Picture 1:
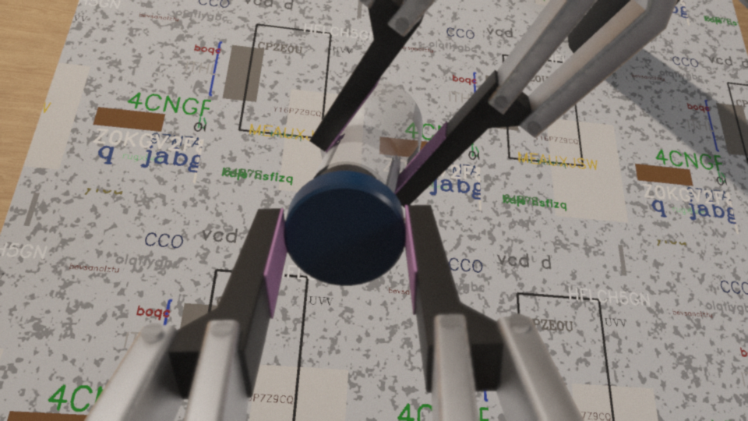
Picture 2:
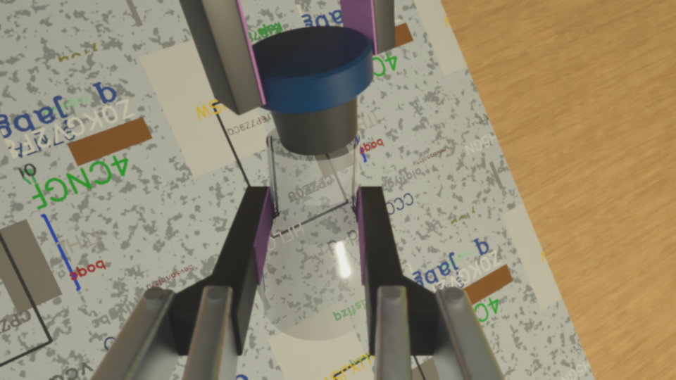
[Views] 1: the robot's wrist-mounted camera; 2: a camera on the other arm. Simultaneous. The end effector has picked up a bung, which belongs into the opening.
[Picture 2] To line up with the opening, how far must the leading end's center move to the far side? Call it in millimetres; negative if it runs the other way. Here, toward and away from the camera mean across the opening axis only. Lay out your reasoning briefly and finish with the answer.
Picture 2: leading end at x=318, y=133, opening at x=313, y=138
Picture 1: leading end at x=347, y=195, opening at x=349, y=199
Let g be the gap along the axis, d the offset away from picture 2's camera, and s the offset to the right in picture 2
s ≈ 1.9 mm
In picture 2 it looks 1.4 mm out along the axis: 0.89 g + 0.45 d = 1.4
In picture 1 it looks -1.0 mm out along the axis: 0.52 g + 0.83 d - 0.21 s = -1.0
Solving: g = 2.8 mm, d = -2.5 mm
So: 2.5
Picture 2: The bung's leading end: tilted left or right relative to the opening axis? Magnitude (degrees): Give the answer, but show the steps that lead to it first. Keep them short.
Leading end at x=318, y=133
20 mm back along its center line: x=308, y=75
If it were straight, that would be at x=317, y=72
The difference has a component of 8.8 px left
At about 3.41 px/mm, that's 8.8 / 3.41 = 2.6 mm
Its tail end leans asin(2.6 / 20) = 7° that way, so its leading end points right
So: 7° right
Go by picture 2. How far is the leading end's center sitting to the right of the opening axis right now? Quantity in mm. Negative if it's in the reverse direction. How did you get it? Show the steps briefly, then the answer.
Leading end at x=318, y=133, opening at x=313, y=138
Gap along the axis ≈ 2.9 mm
Pushed straight in, it lands at x=319, y=141
Its miss has a component of 5.9 px right
Scale that way ≈ 3.1 px/mm
Offset = 5.9 / 3.1 = 1.9 mm
So: 1.9
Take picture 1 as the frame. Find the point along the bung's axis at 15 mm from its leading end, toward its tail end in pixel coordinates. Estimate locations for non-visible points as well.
x=346, y=217
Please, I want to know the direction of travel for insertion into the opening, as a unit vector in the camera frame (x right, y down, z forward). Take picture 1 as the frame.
[0.14, -0.51, 0.85]
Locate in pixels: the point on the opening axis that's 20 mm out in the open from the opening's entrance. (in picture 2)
x=311, y=78
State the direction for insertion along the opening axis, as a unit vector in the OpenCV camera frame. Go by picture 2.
[0.00, 0.84, 0.54]
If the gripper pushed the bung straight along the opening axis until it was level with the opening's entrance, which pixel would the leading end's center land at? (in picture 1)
x=348, y=191
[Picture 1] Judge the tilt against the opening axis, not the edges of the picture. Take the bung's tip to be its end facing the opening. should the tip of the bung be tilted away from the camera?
no
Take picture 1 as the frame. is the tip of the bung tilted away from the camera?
yes
